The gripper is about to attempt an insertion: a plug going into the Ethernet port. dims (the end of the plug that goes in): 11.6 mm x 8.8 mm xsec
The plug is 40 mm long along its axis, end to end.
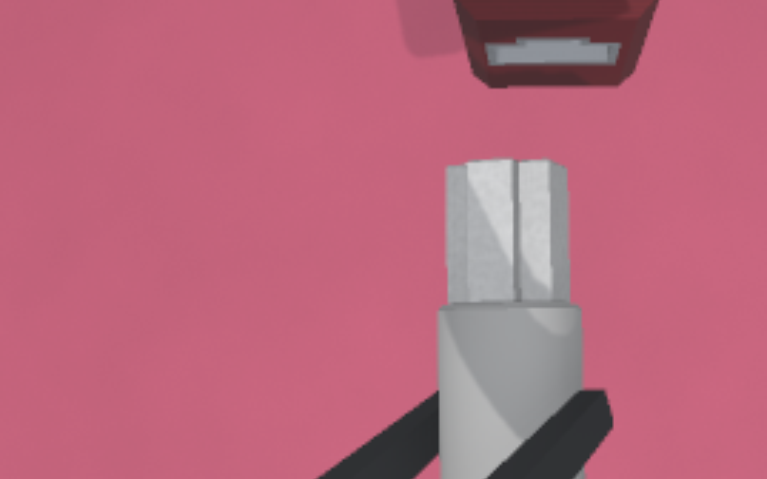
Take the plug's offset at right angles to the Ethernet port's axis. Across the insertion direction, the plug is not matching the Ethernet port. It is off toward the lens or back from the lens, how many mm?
Back from the lens, 2 mm.

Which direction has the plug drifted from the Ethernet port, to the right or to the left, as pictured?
It has drifted to the left.

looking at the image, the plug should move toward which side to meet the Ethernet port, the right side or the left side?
the right side

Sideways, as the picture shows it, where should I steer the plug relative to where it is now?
Further right
